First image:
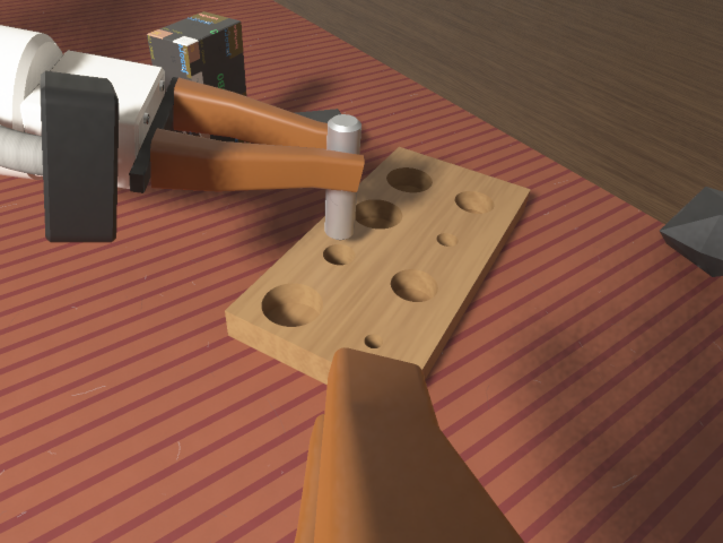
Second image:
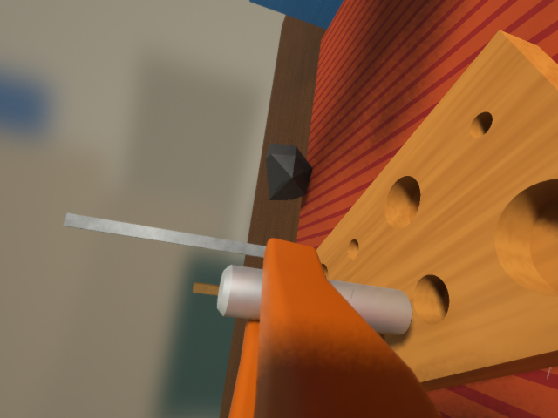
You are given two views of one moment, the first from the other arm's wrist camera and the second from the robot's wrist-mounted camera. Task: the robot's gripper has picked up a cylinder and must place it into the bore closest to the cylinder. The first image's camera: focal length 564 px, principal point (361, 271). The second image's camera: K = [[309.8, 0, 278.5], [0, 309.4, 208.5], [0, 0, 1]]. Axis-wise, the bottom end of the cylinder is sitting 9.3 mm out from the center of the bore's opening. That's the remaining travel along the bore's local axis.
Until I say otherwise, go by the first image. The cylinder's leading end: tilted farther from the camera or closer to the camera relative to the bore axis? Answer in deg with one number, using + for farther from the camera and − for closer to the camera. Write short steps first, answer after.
Leading end at (339, 233)
50 mm back along its center line: (343, 154)
If it were straight, that would be at (343, 154)
The difference has a component of 0.0 px farther from the camera
At about 1.01 px/mm, that's 0.0 / 1.01 = 0.0 mm
Its tail end leans asin(0.0 / 50) = 0° that way
=> 0
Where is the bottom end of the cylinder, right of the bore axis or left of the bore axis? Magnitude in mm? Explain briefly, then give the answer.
Leading end at (339, 233), bore at (339, 254)
Gap along the axis ≈ 9.3 mm
Pushed straight in, it lands at (338, 246)
Its miss has a component of 0.8 px left
Scale that way ≈ 1.76 px/mm
Offset = 0.8 / 1.76 = 0.5 mm
=> 0.5 mm left
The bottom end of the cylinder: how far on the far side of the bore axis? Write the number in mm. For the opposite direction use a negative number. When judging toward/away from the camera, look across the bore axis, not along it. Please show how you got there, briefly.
The first image: leading end at (339, 233), bore at (339, 254)
The second image: leading end at (401, 312), bore at (430, 298)
Let g be the gap along the axis, d the offset away from the first image's camera, and s the offset to the right in the first image
s ≈ -0.5 mm
In the first image it looks 12.0 mm out along the axis: 0.77 g + 0.64 d = 12.0
In the second image it looks 6.4 mm across the axis (down is positive): 0.82 d - 0.58 s = 6.4
Solving: g = 9.4 mm, d = 7.5 mm
=> 7.5
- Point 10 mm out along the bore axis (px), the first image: (339, 240)
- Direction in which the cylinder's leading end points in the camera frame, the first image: [-0.06, 0.75, 0.66]
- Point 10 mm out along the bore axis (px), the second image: (407, 295)
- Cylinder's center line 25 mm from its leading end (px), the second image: (342, 304)
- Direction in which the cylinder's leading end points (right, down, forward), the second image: [0.95, 0.19, 0.24]
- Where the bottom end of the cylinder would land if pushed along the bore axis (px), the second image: (422, 314)
